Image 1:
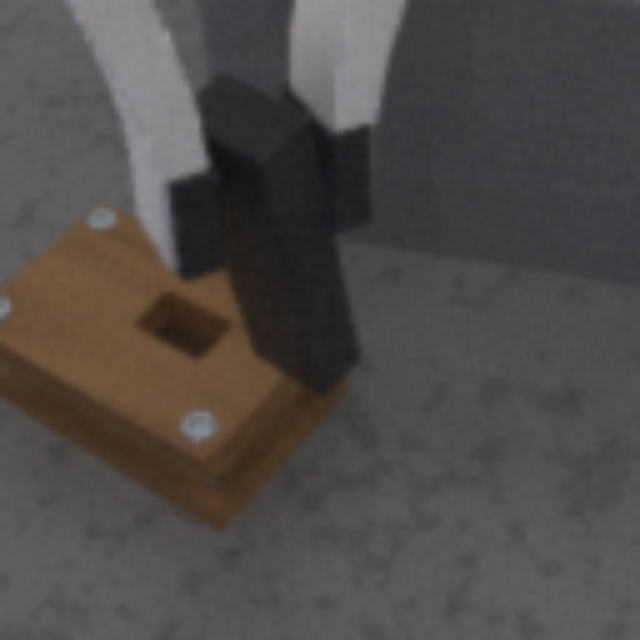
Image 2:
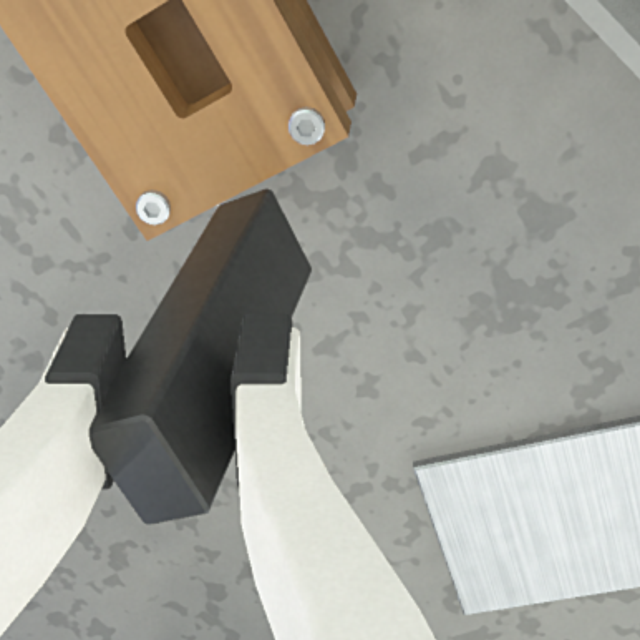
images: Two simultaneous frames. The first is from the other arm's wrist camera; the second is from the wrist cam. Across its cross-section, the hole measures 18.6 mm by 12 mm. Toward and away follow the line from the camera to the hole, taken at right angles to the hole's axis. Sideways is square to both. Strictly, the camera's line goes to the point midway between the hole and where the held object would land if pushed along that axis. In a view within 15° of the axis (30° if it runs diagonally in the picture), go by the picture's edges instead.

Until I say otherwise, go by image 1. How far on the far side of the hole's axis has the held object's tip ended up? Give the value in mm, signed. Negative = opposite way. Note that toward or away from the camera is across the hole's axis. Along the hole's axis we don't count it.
-23.5
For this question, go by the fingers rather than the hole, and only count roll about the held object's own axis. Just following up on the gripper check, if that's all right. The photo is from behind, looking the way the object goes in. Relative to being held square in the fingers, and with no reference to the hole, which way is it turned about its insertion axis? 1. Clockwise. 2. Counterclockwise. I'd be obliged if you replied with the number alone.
2
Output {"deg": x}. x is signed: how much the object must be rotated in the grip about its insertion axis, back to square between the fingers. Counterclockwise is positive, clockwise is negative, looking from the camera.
{"deg": -25}
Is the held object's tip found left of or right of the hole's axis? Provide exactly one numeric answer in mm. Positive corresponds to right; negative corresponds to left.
+23.0
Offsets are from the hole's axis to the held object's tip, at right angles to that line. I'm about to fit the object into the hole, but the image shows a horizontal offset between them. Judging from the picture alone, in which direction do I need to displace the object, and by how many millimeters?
Left, 23.0 mm.
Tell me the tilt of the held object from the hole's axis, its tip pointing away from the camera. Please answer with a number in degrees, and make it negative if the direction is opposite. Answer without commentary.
+7
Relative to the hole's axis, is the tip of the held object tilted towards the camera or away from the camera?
away
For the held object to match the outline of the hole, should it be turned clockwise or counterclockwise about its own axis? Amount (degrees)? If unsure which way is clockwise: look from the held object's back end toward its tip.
counterclockwise, 5 deg
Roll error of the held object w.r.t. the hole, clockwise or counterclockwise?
clockwise
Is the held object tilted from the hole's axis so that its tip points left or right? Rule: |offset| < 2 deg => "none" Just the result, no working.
right
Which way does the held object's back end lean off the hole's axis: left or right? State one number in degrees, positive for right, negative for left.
-6
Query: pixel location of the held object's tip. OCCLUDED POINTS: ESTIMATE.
[307, 355]
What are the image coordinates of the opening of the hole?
[182, 324]
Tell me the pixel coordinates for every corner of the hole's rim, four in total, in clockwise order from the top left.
[130, 324], [167, 290], [235, 324], [198, 361]
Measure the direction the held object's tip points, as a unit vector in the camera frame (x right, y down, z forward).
[0.13, 0.63, 0.77]
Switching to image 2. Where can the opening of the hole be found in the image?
[179, 59]
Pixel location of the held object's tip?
[265, 238]
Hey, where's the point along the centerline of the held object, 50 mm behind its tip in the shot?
[179, 408]
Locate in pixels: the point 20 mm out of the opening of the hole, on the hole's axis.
[154, 96]
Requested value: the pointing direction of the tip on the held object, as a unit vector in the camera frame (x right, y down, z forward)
[0.25, -0.62, 0.75]
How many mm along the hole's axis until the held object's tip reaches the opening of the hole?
10.4 mm
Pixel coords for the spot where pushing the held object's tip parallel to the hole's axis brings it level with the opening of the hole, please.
[273, 214]
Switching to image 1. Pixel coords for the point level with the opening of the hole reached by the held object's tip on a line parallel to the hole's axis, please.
[311, 391]
